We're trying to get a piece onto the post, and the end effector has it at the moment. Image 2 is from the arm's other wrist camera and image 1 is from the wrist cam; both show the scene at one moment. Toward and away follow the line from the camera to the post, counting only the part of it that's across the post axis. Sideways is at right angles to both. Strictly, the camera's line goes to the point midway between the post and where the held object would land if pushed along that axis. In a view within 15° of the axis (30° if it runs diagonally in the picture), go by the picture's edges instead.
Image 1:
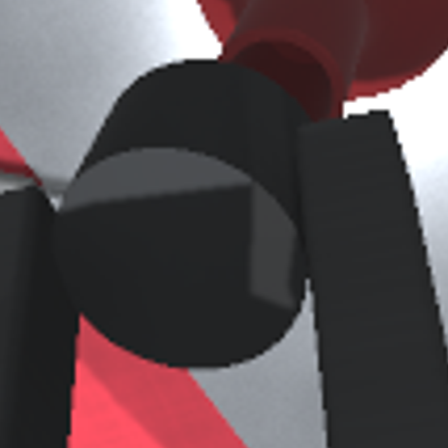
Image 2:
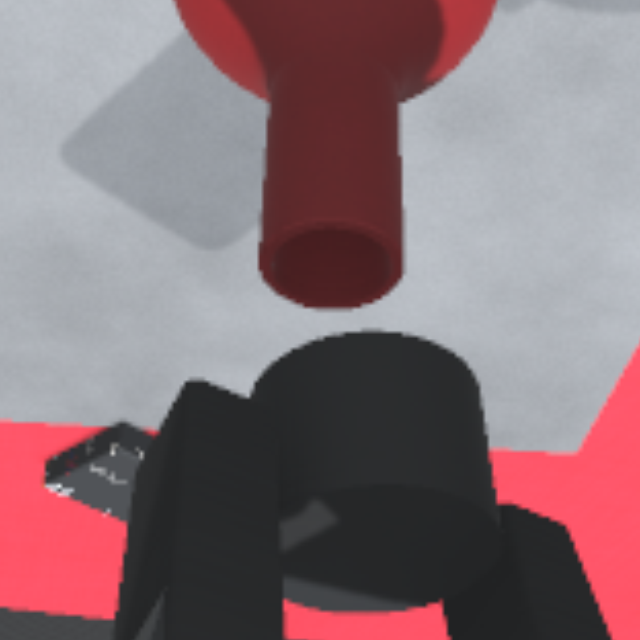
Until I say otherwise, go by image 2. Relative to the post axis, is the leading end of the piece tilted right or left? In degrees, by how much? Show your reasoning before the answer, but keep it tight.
Leading end at (364, 403)
10 mm back along its center line: (372, 522)
If it were straight, that would be at (366, 528)
The difference has a component of 6.4 px right
At about 14.81 px/mm, that's 6.4 / 14.81 = 0.4 mm
Its back end leans asin(0.4 / 10) = 2° that way, so its leading end points left
=> Left, 2°
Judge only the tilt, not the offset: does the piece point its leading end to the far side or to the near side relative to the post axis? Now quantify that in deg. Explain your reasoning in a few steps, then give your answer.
If it were straight, the piece would be seen about 58° from end-on
It's seen about 53° from end-on
Its back end leans 58 - 53 = 5° to the near side, so its leading end points to the far side
=> Far side, 5°
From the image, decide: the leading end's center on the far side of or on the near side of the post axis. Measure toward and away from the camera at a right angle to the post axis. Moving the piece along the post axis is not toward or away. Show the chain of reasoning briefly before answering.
Image 2: leading end at (364, 403), post at (331, 268)
Image 1: leading end at (212, 159), post at (276, 93)
Let g be the gap along the axis, d the offset away from image 2's camera, and s the offset to the right in image 2
s ≈ 2.5 mm
In image 2 it looks 9.9 mm out along the axis: 0.78 g + 0.63 d - 0.01 s = 9.9
In image 1 it looks -2.5 mm across the axis (right is positive): -0.9 d - 0.43 s = -2.5
Solving: g = 11.4 mm, d = 1.6 mm
=> Far side
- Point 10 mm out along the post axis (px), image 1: (254, 146)
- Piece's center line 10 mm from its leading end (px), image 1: (184, 240)
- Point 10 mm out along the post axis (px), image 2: (330, 374)
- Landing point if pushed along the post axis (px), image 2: (363, 280)
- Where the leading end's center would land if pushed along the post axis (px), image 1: (242, 97)
